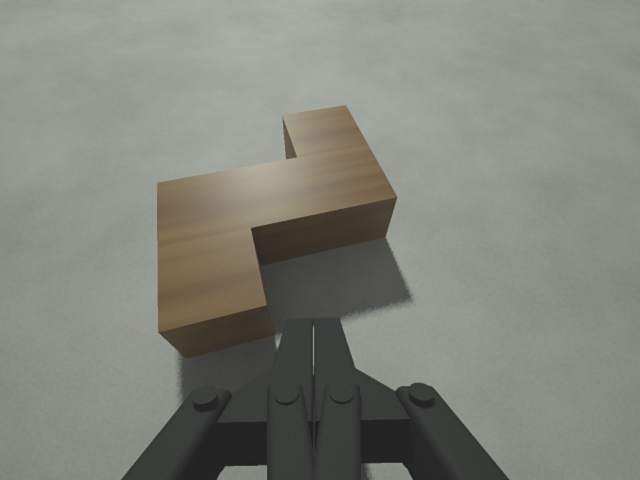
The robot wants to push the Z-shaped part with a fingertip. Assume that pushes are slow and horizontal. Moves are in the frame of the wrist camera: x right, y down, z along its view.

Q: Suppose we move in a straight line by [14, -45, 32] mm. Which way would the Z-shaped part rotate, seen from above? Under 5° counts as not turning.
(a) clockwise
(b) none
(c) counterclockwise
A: c
